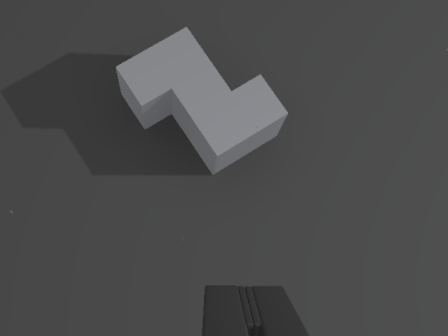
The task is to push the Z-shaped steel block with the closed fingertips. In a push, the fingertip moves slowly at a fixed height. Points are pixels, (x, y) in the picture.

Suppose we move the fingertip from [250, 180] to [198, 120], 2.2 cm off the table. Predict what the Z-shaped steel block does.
It slides, and turns clockwise by about 25° (seen from above).
